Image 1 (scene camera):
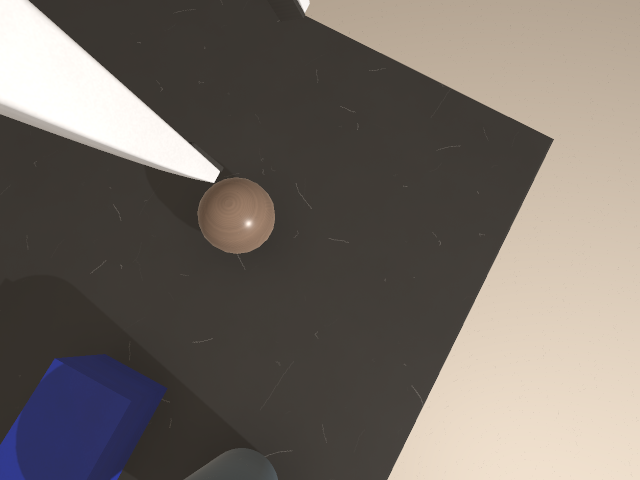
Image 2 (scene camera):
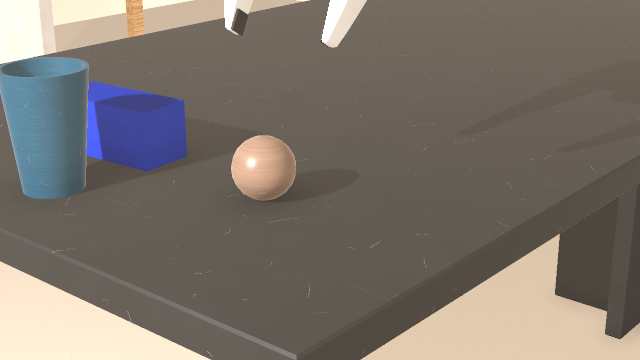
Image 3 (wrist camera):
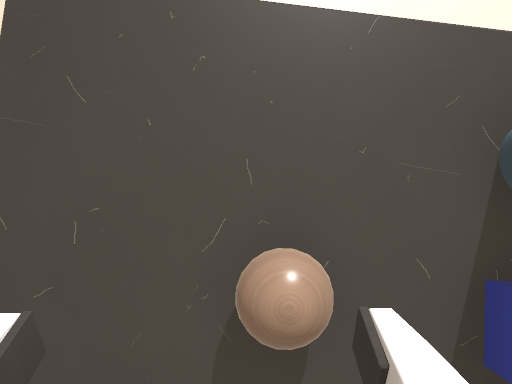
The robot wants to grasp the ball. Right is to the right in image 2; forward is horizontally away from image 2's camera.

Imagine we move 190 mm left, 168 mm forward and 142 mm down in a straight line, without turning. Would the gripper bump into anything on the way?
Yes
